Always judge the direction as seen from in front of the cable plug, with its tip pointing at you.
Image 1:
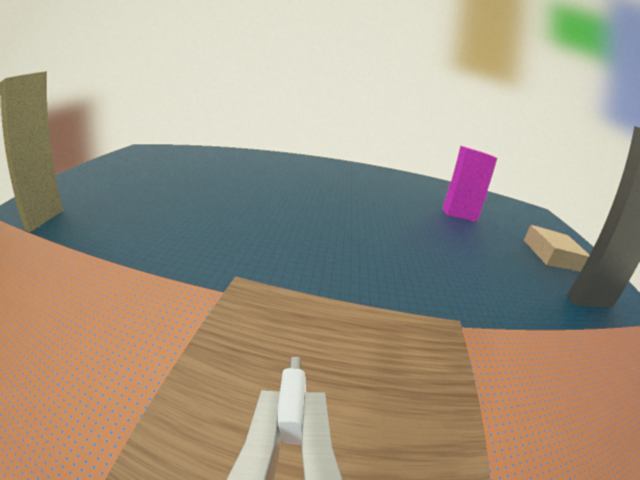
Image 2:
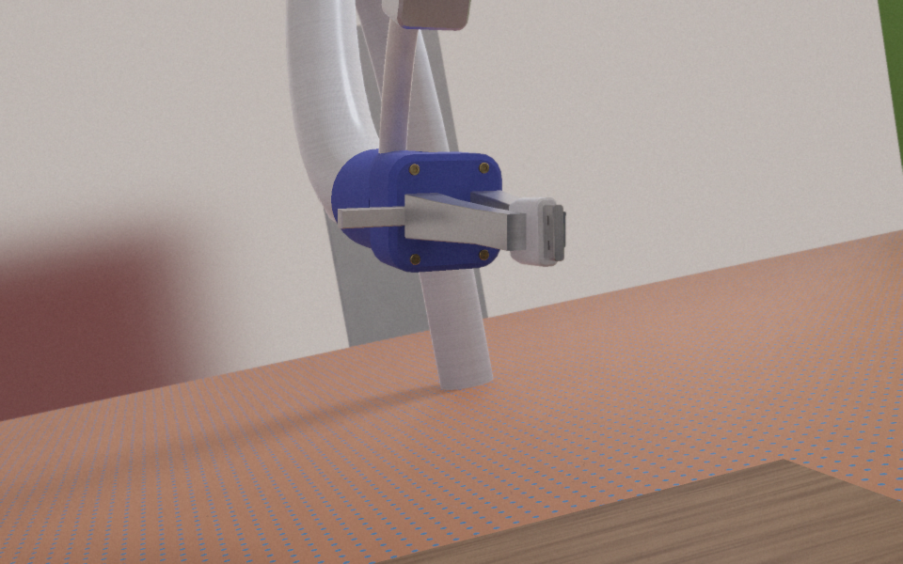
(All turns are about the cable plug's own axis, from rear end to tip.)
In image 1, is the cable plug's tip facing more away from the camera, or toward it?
Away
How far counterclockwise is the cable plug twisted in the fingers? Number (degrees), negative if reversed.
0
